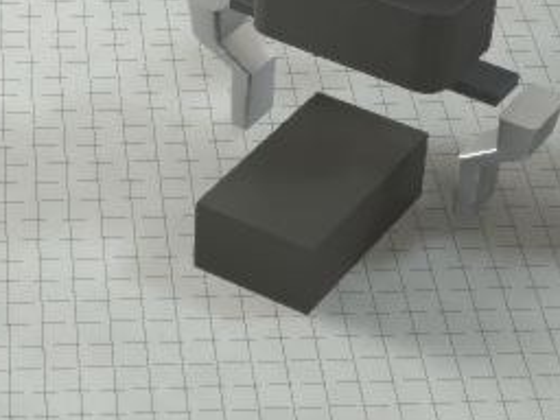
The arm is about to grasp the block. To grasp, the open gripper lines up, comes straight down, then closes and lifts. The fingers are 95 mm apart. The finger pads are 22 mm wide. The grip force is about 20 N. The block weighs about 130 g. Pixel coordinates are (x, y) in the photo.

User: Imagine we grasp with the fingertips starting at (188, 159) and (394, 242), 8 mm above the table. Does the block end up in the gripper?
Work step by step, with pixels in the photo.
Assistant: Way in: clear.
The fingers overlap it by 23 mm from their tips.
Width at the pads: 50 mm
Once gripped, the pads press on it head-on.
Weight: about 130 g
Center of mass: (312, 198), 2 mm horizontally from the middle of where it's gripped
The pads can hold that.
Answer: Yes.
